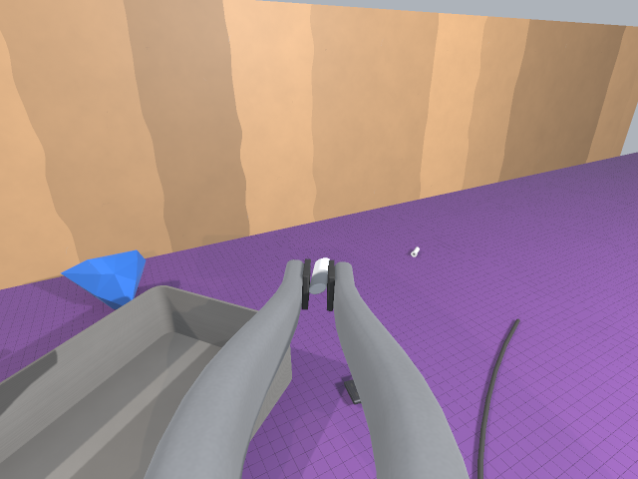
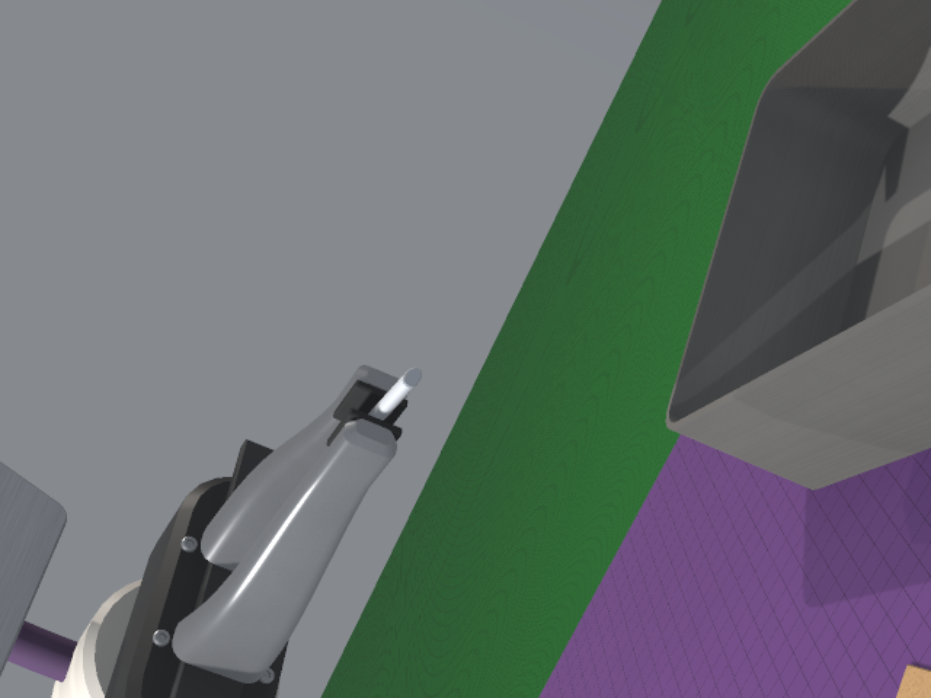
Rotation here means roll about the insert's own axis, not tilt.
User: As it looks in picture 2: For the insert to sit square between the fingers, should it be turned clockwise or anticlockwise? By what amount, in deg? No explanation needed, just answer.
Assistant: anticlockwise, 24 deg
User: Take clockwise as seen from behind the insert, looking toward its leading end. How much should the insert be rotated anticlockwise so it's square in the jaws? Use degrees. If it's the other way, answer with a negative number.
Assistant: -24
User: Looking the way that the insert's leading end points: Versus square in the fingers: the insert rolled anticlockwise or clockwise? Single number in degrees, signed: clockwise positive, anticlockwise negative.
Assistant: -24
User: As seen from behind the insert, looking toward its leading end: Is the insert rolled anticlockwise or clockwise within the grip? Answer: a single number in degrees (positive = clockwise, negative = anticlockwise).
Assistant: -24
